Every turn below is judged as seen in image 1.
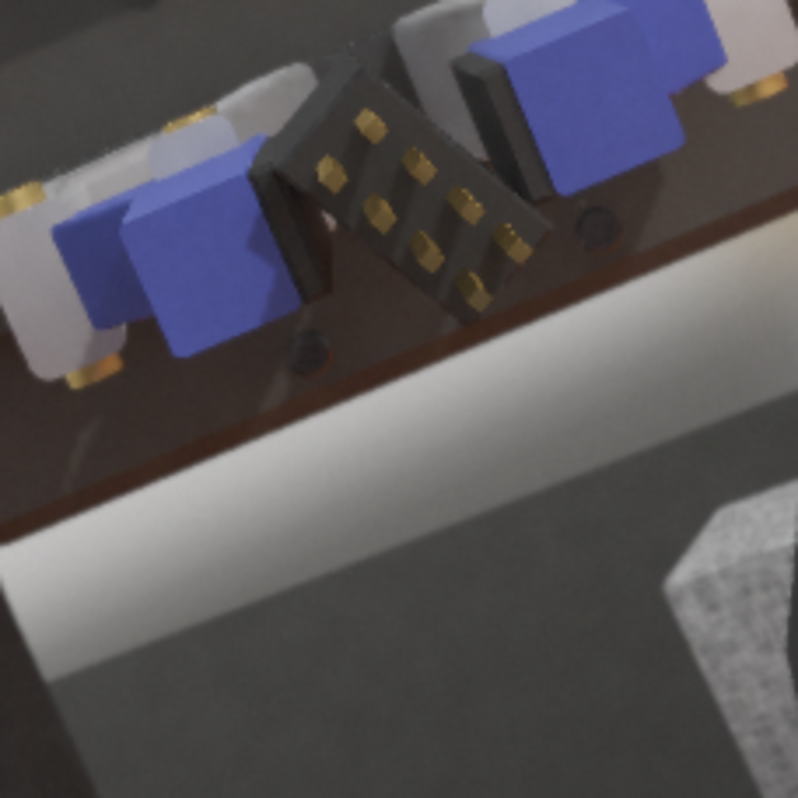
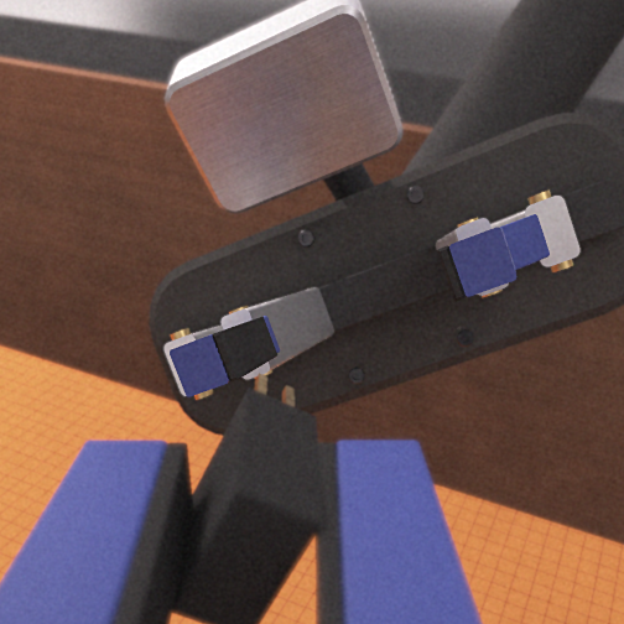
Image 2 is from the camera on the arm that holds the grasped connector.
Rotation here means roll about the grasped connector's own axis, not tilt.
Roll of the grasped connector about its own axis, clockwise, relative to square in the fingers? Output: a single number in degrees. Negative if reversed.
-27.1

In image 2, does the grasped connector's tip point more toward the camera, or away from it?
Away
